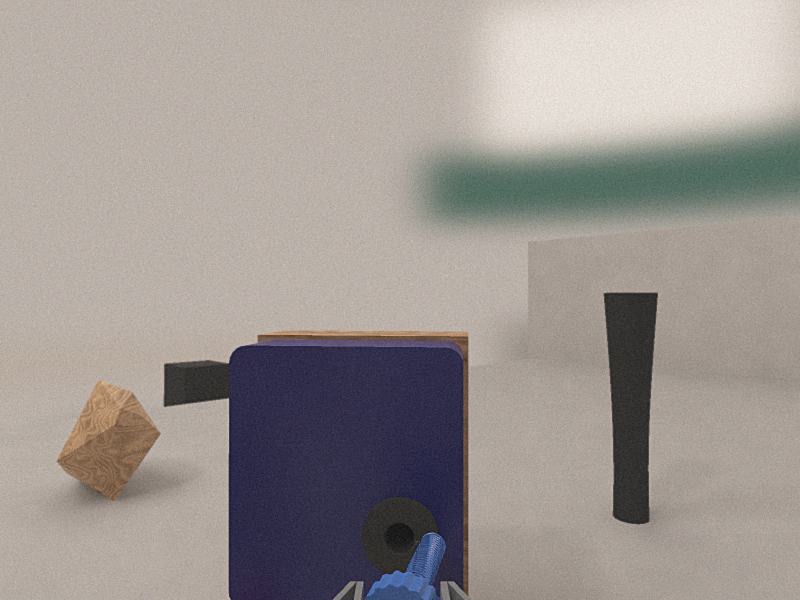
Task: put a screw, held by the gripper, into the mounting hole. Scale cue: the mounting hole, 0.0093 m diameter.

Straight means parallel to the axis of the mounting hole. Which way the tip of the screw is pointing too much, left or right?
It points too much to the right.
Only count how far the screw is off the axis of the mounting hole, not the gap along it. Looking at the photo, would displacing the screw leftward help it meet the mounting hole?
Yes
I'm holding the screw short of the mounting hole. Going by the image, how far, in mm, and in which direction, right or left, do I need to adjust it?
10 mm, left
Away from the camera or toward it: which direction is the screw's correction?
Away from the camera.
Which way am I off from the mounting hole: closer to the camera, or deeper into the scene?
Closer to the camera.
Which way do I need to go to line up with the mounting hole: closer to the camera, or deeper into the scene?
Deeper into the scene.
